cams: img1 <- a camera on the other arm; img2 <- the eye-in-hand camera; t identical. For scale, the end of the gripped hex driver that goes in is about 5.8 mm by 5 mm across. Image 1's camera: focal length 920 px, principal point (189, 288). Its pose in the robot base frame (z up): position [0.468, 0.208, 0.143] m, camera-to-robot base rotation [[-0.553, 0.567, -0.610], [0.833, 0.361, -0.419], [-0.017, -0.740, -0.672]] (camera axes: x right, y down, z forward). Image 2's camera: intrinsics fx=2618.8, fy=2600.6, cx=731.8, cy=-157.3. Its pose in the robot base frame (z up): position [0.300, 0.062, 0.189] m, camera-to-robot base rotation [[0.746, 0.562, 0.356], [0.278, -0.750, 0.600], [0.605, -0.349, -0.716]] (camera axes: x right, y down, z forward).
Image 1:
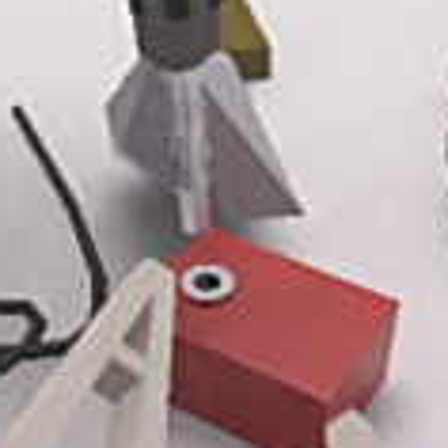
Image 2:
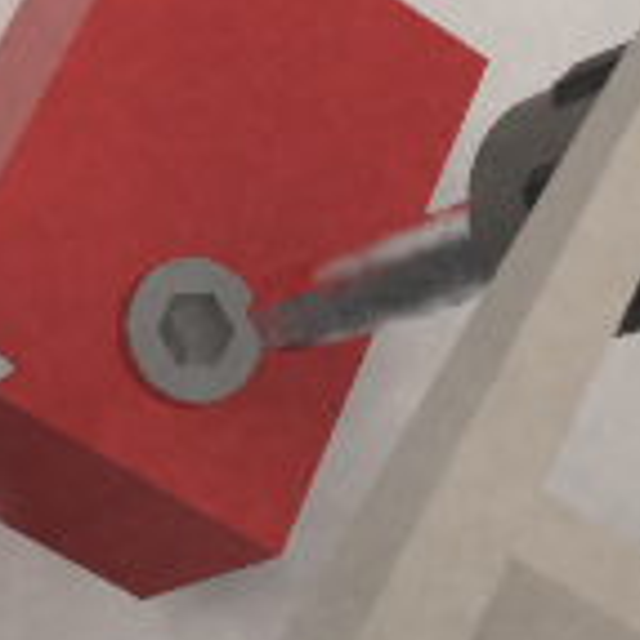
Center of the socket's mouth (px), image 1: (207, 281)
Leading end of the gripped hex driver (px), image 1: (197, 227)
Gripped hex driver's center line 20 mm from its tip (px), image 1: (188, 132)
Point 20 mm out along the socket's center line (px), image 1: (206, 198)
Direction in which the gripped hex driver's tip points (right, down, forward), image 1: [0.08, 0.77, 0.63]
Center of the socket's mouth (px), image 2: (196, 329)
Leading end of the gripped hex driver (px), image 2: (282, 314)
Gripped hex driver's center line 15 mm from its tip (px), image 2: (392, 277)
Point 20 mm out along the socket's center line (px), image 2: (339, 262)
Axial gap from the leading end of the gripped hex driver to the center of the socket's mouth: 13.1 mm
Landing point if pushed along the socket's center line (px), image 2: (191, 355)
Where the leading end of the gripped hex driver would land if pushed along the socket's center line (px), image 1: (198, 280)
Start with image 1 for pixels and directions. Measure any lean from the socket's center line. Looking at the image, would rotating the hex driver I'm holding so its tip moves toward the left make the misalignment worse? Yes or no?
No
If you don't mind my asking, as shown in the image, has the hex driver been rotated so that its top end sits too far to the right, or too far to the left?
Its top end sits 4° too far to the left.
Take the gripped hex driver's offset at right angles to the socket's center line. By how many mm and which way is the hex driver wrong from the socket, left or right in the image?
1.8 mm left
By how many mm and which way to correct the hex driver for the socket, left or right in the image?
1.8 mm right
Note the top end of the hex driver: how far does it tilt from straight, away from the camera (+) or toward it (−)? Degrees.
3°
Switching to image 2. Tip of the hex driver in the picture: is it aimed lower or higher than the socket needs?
higher
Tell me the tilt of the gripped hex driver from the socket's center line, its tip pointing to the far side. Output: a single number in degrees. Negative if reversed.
4
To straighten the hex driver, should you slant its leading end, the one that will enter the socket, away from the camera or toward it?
toward
